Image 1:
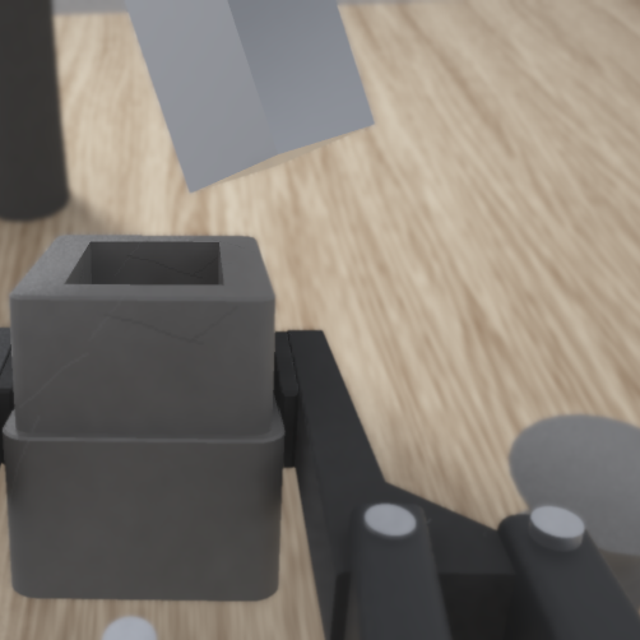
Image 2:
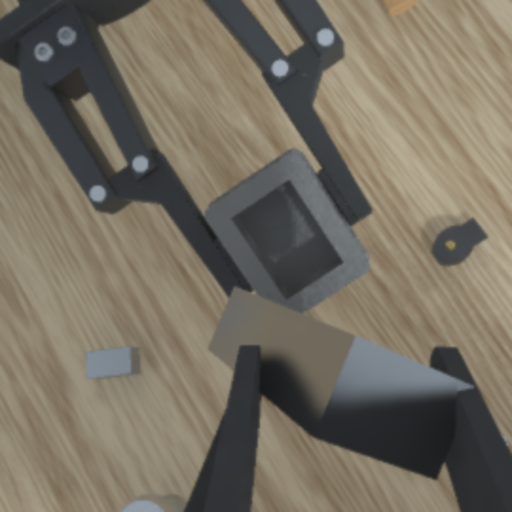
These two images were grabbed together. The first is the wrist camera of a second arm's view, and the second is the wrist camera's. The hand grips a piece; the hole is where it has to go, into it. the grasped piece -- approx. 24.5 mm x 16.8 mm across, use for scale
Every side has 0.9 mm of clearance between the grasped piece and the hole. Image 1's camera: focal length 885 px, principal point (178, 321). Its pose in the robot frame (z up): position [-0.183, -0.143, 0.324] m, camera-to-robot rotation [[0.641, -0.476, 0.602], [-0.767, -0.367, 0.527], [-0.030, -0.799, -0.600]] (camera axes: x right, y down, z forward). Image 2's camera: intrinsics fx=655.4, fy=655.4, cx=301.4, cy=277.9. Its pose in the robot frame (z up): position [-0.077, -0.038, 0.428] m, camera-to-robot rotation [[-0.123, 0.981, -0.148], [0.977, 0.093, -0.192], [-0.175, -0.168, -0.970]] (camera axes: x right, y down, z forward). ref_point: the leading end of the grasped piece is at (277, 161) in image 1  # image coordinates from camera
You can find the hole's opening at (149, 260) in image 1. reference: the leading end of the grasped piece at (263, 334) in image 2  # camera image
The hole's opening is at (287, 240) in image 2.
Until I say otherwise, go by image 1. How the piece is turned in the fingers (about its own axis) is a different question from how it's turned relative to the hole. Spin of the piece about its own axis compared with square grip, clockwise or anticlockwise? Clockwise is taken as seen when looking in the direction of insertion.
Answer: clockwise
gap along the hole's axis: 11.3 mm
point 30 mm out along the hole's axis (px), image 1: (148, 16)
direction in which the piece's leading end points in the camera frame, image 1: [0.32, 0.94, 0.08]
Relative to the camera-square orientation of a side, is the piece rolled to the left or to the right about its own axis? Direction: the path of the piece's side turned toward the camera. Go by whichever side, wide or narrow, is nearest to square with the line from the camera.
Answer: right
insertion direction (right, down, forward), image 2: [0.00, -0.15, 0.99]
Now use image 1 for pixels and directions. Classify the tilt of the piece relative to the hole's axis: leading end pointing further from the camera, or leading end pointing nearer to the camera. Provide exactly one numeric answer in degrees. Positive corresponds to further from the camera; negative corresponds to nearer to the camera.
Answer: -10
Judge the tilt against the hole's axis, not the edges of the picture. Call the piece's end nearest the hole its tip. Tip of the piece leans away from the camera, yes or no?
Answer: No
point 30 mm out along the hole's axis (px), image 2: (285, 253)
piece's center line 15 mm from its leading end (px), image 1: (243, 59)
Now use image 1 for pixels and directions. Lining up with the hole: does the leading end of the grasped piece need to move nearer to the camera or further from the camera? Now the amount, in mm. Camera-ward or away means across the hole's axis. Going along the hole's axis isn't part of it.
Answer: 16.2 mm nearer
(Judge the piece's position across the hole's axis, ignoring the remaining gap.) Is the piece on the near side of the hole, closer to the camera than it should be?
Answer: No
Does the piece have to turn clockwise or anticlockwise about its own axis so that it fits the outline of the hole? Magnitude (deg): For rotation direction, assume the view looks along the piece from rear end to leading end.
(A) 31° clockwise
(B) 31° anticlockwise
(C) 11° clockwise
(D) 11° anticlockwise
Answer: A
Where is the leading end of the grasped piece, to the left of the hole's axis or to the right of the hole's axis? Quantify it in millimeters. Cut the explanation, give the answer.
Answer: 17.1 mm right
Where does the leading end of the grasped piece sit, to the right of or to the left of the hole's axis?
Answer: right
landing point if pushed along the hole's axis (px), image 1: (274, 238)
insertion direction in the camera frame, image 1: [0.00, 0.96, 0.28]
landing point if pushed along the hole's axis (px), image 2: (266, 325)
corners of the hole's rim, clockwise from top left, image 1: (90, 241), (219, 242), (224, 285), (64, 284)
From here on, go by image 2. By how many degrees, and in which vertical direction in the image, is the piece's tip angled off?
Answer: 2° down
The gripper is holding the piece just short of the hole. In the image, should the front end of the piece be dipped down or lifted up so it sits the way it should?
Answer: up
